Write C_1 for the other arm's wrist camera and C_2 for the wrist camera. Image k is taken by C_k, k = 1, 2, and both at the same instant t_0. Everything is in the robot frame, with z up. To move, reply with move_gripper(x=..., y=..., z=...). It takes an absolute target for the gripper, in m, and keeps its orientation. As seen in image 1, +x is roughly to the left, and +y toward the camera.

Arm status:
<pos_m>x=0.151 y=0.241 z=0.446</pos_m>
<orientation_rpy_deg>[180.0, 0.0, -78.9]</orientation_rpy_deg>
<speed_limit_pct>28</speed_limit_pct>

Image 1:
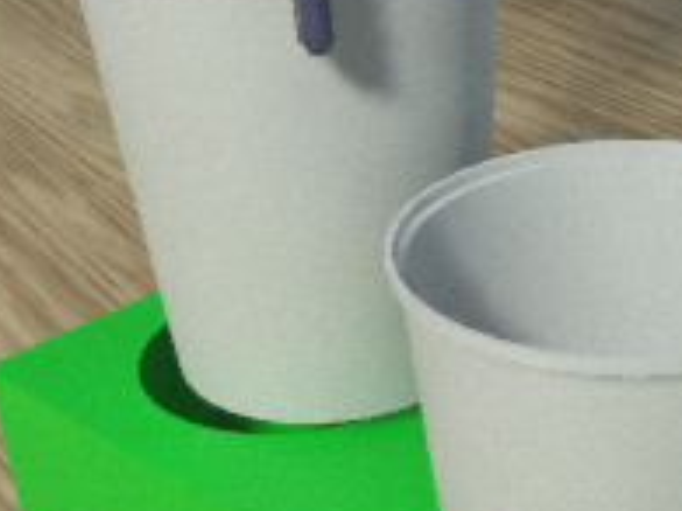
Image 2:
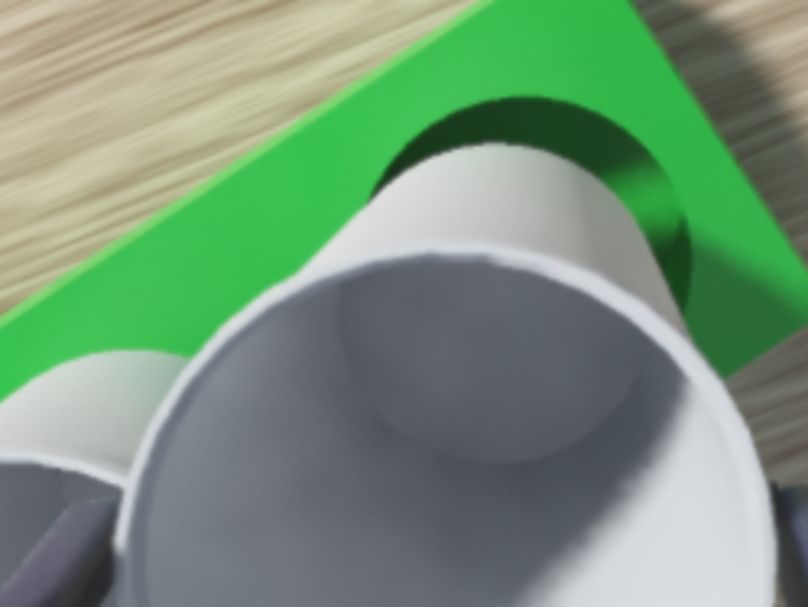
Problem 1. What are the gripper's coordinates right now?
x=0.151 y=0.241 z=0.446
